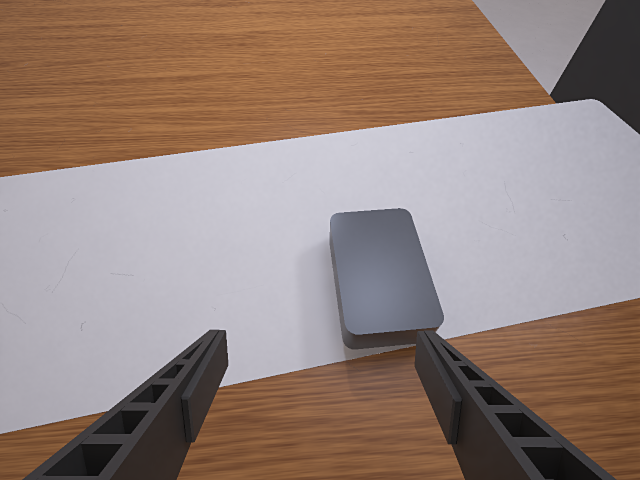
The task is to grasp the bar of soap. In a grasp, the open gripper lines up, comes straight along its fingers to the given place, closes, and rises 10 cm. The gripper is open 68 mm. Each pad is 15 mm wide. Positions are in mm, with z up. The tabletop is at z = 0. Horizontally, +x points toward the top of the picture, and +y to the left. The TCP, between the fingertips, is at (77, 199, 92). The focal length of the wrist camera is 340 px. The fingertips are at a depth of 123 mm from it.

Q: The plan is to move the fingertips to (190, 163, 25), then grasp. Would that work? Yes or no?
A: Yes
